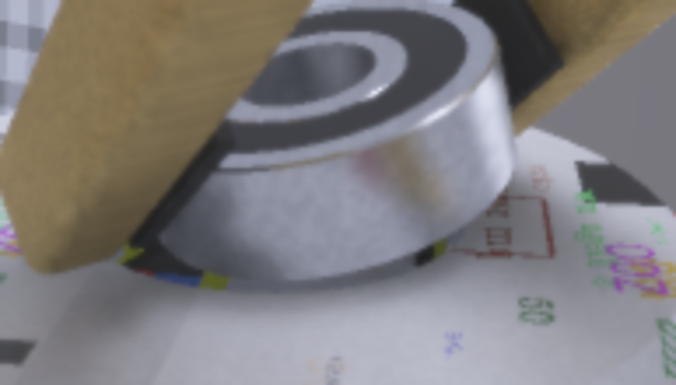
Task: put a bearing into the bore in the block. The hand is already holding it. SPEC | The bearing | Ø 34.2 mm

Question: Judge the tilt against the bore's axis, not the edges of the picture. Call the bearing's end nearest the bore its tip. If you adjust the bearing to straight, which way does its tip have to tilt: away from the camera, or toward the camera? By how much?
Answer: Toward the camera, 8 degrees
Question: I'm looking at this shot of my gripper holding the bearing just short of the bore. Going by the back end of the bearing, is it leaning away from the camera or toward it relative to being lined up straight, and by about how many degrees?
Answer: Toward the camera, 8°
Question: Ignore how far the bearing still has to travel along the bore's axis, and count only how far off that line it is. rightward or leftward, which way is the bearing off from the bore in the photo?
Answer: rightward
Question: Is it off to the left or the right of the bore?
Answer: right
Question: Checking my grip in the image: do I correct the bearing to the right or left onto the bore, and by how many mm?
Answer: Left, 5.6 mm
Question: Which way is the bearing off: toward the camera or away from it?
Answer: Toward the camera, 3.0 mm.
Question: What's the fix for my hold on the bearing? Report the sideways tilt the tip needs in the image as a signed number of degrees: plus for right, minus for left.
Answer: -13°
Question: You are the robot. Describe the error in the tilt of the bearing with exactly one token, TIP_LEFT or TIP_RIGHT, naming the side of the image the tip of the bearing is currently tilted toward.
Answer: TIP_RIGHT
